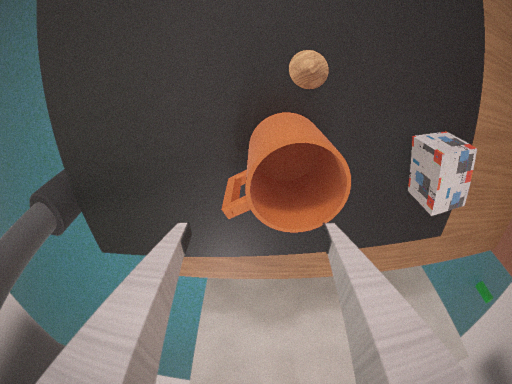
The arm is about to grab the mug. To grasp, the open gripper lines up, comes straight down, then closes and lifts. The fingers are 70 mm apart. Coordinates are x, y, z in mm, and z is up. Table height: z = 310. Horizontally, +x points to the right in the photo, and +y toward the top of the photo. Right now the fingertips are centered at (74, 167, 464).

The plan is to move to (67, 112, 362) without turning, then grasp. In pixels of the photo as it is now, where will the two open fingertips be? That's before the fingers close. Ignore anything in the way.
(214, 207) and (283, 208)

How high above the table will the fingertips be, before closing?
52 mm

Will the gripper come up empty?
Yes

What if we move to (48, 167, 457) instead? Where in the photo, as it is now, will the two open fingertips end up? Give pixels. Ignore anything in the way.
(151, 219) and (271, 221)

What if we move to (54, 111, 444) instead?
(183, 267) and (275, 270)
